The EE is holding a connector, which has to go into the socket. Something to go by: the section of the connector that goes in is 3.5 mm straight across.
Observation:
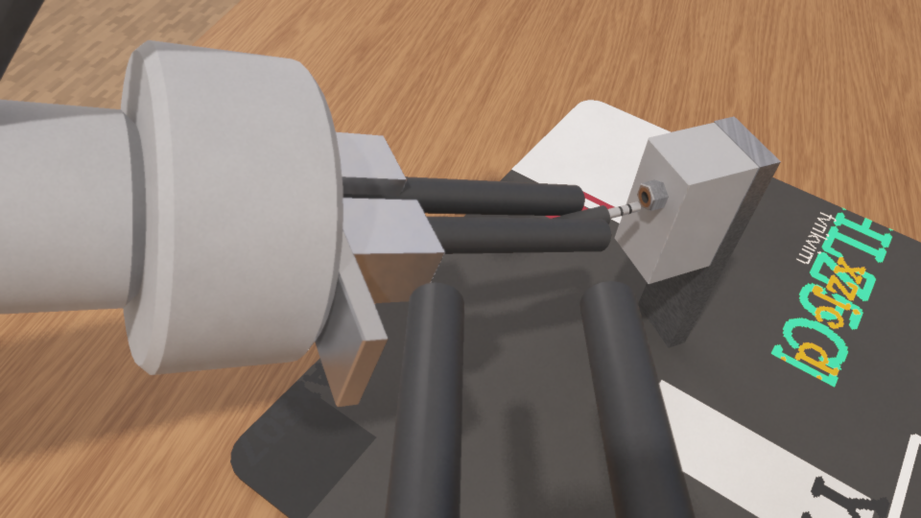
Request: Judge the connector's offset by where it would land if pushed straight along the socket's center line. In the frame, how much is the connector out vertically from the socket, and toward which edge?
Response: 2.5 mm, toward the bottom edge
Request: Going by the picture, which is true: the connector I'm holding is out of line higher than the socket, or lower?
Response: lower
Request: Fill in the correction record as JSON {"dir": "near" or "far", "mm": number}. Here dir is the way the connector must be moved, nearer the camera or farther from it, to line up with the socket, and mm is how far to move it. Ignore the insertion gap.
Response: {"dir": "near", "mm": 1.7}
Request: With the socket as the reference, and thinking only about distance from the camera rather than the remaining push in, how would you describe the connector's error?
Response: Further from the camera than the target
